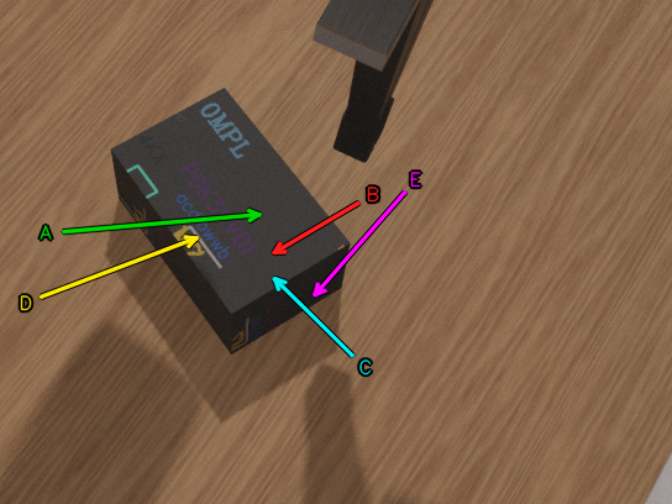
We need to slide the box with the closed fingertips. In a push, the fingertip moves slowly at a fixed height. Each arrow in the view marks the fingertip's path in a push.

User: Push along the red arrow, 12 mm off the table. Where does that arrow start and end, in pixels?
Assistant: From [358, 203] to [274, 252]

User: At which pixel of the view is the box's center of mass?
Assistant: [227, 219]

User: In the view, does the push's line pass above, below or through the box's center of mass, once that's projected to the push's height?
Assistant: Below it

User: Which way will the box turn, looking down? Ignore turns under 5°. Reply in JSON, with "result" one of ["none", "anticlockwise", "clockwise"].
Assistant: {"result": "clockwise"}
